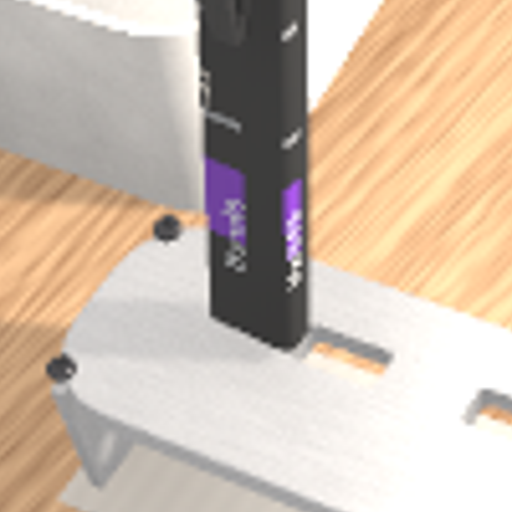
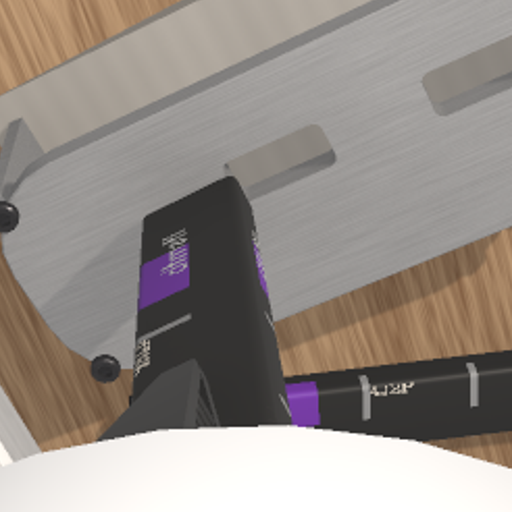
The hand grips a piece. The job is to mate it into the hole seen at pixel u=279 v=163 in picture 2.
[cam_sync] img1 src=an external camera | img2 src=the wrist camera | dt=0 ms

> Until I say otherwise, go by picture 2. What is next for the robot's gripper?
Swing the piece's rear end 2° left and 11° farther from the camera, pivoting on its tip. Move the piece 15.1 mm right and 8.2 mm closer to the camera. Then slide it straight in.
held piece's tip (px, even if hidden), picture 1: [260, 322]
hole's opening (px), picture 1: [341, 355]
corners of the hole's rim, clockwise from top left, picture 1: [311, 322], [396, 353], [372, 389], [287, 357]
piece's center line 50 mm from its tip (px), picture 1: [255, 134]
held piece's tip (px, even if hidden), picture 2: [197, 215]
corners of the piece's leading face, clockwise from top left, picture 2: [142, 218], [232, 174], [252, 212], [163, 255]
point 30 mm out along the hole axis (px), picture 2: [288, 250]
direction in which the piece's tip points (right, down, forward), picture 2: [0.00, -0.34, 0.94]
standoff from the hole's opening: 3.1 mm
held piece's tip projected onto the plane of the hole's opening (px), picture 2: [197, 207]
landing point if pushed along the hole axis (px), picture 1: [264, 332]
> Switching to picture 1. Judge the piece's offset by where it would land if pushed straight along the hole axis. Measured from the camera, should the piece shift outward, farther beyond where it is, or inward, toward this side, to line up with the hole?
Inward
